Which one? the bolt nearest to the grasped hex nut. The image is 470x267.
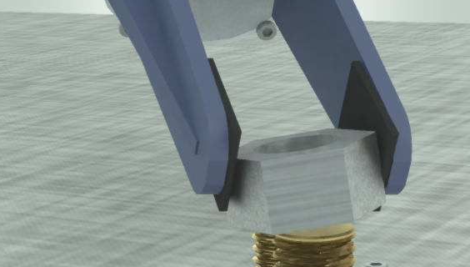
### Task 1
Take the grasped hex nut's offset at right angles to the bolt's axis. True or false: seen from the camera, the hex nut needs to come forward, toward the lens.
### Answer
False
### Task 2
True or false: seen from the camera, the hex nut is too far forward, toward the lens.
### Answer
True
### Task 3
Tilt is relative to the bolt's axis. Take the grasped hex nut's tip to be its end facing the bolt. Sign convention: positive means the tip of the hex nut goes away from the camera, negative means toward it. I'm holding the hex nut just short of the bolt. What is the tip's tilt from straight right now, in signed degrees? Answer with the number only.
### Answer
-2
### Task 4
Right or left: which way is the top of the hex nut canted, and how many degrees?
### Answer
Left, 7 degrees
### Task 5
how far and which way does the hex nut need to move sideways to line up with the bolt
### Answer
1.1 mm right
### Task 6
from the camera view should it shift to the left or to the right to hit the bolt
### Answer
to the right
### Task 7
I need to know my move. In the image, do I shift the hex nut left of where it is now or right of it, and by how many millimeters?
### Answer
Right of it, 1.1 mm
